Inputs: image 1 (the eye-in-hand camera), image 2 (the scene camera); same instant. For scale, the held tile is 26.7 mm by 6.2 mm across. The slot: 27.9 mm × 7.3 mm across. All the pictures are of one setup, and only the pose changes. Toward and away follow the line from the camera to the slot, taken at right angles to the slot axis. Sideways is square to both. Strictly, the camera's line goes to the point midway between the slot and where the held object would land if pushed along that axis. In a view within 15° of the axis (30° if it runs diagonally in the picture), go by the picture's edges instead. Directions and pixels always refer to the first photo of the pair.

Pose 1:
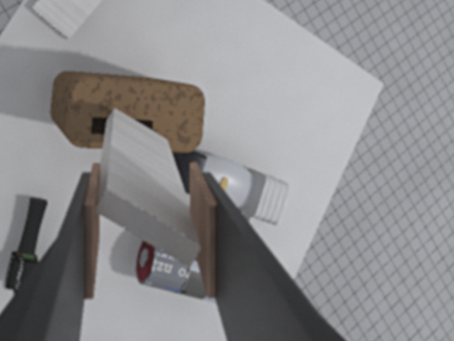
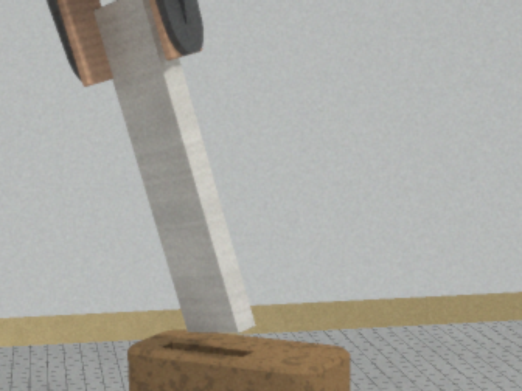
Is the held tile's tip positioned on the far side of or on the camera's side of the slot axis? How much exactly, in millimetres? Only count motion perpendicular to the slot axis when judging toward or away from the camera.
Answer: 4.3 mm to the far side
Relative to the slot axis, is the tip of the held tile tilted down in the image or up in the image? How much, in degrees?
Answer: 11° up

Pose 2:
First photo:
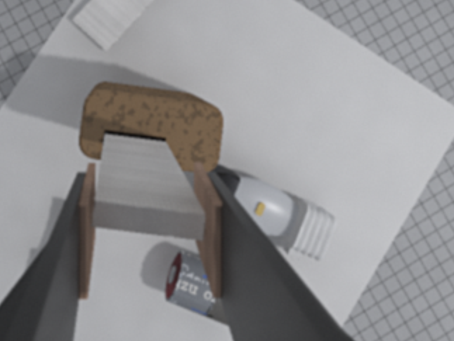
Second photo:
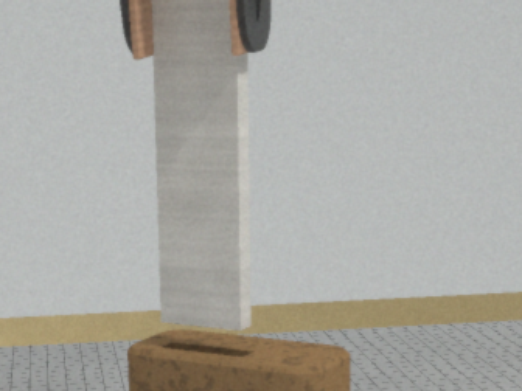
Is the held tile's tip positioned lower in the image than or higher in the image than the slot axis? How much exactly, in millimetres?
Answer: 0.0 mm
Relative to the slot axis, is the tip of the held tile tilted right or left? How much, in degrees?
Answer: 0°

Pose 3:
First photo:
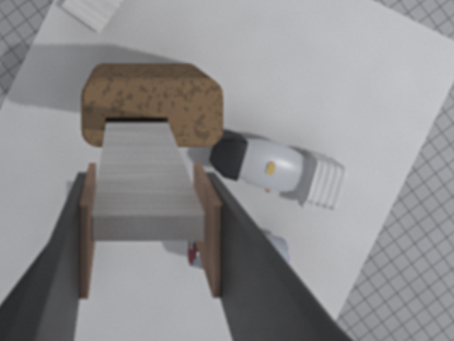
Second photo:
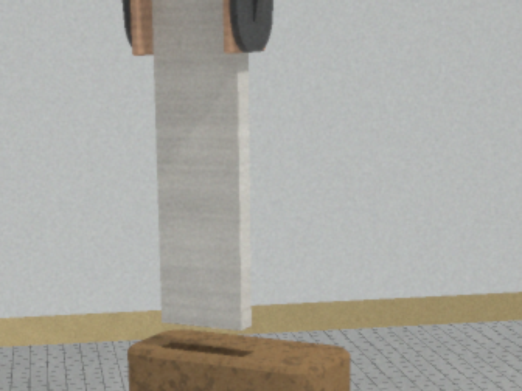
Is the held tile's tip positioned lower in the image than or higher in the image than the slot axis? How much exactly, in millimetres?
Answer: 0.0 mm
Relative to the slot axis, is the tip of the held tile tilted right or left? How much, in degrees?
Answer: 0°

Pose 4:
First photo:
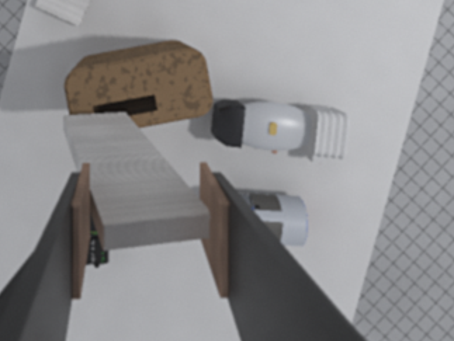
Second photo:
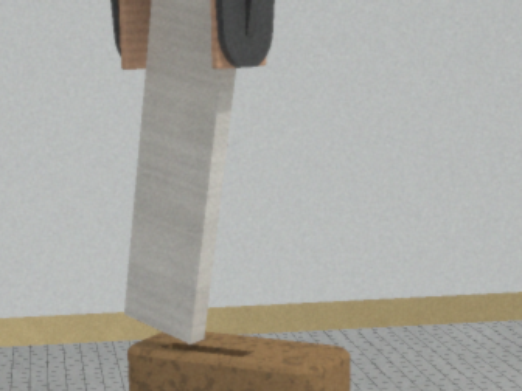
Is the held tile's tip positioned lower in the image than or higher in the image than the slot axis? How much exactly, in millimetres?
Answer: 4.1 mm lower
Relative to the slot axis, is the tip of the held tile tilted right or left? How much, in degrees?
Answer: 12° left

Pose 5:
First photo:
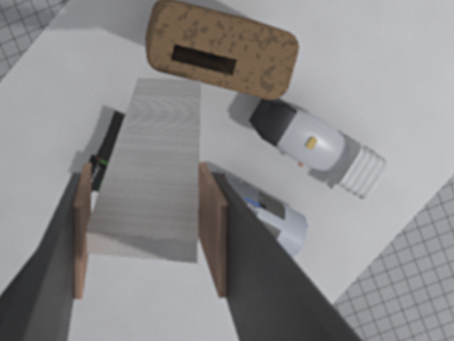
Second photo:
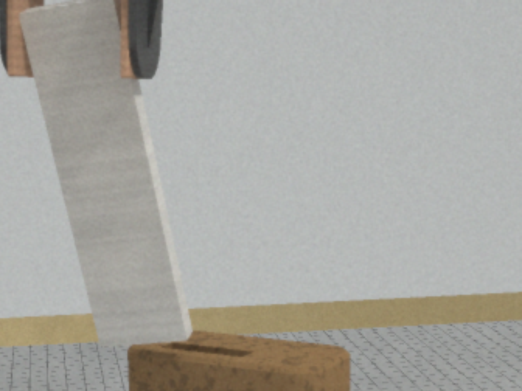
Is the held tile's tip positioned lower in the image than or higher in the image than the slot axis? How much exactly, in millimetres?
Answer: 10.5 mm lower
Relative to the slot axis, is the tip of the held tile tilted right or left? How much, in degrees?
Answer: 7° right
